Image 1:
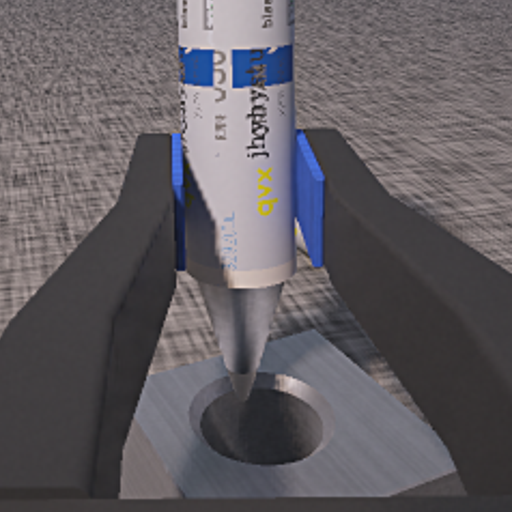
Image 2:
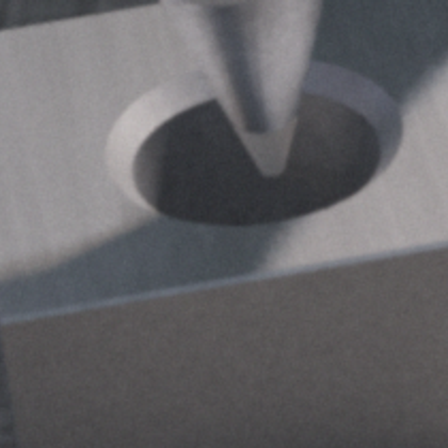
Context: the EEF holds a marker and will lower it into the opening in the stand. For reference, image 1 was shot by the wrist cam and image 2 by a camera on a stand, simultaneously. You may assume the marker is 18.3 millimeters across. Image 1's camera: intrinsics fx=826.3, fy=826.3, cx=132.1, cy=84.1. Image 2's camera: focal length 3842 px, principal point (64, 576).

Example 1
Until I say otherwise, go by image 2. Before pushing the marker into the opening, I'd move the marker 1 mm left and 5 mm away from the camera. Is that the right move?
Not yet. Swing the marker's upper end 2° right and 6° away from the camera, pivoting on its bottom. Then make that move, and push it straight in.
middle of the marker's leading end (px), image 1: (242, 398)
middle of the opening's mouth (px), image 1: (261, 414)
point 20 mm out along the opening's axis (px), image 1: (260, 305)
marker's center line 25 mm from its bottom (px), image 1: (240, 257)
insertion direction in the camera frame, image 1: [0.05, 0.97, 0.25]
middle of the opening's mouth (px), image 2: (253, 139)
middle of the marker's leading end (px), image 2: (272, 168)
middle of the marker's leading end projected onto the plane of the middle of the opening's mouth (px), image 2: (272, 171)
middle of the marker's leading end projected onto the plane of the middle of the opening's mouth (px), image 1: (242, 399)
